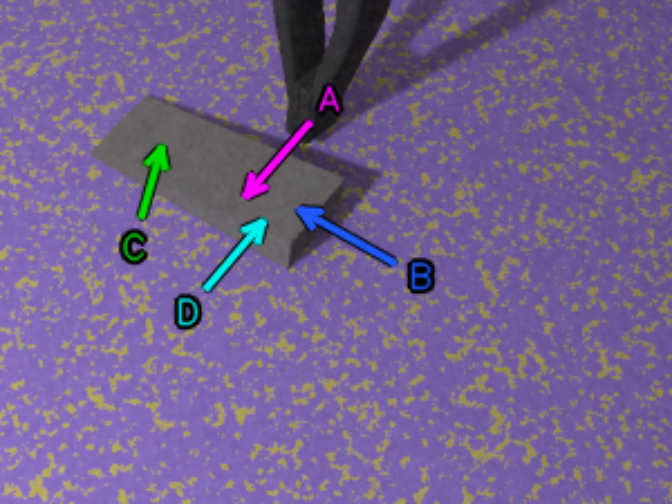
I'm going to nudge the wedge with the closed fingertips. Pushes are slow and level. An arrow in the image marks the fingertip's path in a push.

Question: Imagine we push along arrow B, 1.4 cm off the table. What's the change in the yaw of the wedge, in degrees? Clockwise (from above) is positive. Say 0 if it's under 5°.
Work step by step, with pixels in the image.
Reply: The push goes from (393, 262) to (301, 210).
In the image, it goes mostly left.
The center of mass is at (238, 185). Projected to the push's height, it's at (239, 176).
The push's line passes through the center of mass.
Pushing left, through the center of mass, slides it with almost no turn.
Answer: 0
